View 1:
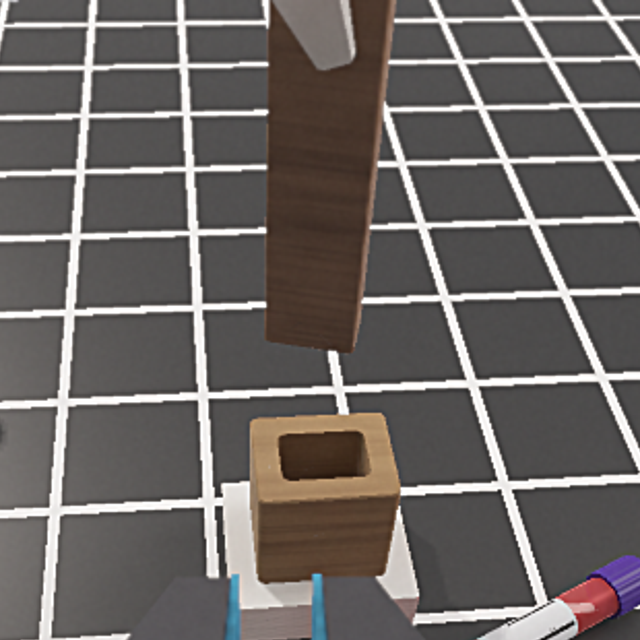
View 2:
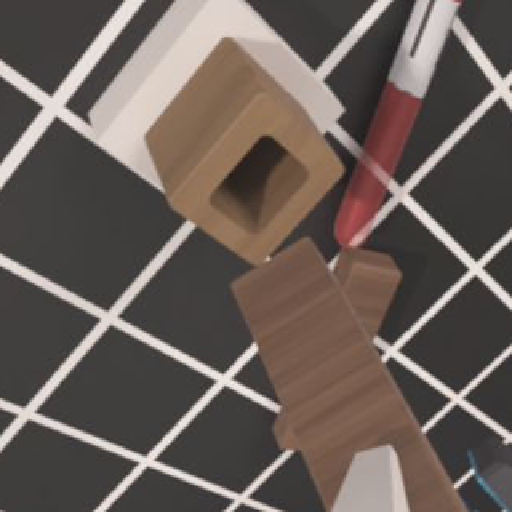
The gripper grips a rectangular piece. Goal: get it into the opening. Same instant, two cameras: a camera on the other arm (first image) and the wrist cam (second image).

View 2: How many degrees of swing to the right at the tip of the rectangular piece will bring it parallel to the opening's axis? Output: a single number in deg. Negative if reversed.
0
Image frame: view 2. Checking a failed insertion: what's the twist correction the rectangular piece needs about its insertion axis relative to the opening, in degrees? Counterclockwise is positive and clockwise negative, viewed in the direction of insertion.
17°
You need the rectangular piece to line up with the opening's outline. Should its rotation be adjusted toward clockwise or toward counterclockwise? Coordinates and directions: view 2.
It should be adjusted toward counterclockwise.
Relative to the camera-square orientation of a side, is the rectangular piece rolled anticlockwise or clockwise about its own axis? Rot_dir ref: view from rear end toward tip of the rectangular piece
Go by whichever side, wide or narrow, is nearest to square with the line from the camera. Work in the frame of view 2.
anticlockwise
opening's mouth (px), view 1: x=323, y=455
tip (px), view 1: x=313, y=331
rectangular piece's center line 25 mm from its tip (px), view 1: x=319, y=222
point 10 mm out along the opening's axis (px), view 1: x=326, y=424
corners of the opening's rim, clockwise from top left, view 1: x=276, y=434, x=363, y=429, x=372, y=476, x=282, y=481
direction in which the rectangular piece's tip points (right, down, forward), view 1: [-0.03, 0.64, 0.77]
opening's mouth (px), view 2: x=260, y=186
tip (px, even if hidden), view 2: x=283, y=279
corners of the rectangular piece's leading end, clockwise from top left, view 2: x=234, y=282, x=305, y=238, x=329, y=275, x=262, y=317
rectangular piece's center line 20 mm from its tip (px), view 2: x=313, y=340
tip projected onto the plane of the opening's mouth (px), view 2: x=240, y=193
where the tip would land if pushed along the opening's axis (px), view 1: x=305, y=448
